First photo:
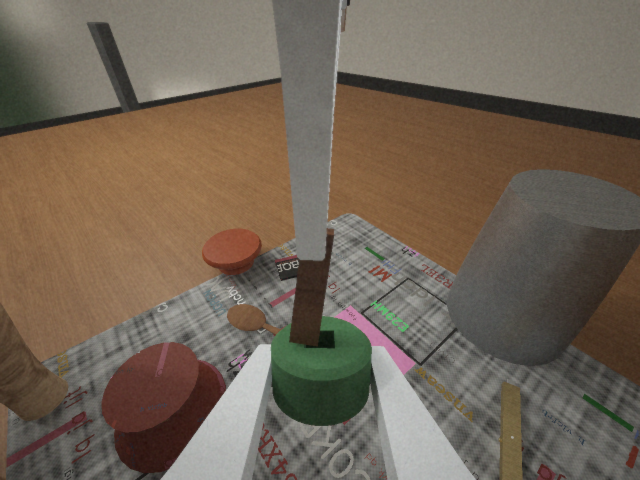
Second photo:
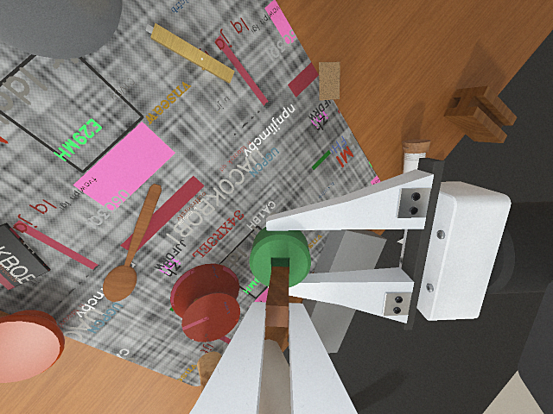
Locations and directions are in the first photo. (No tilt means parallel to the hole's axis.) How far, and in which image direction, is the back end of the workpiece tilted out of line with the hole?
7° to the right
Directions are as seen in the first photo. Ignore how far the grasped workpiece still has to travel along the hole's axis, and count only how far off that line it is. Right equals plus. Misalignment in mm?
-5 mm
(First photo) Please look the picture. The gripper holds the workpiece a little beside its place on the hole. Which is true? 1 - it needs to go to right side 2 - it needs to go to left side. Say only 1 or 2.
1
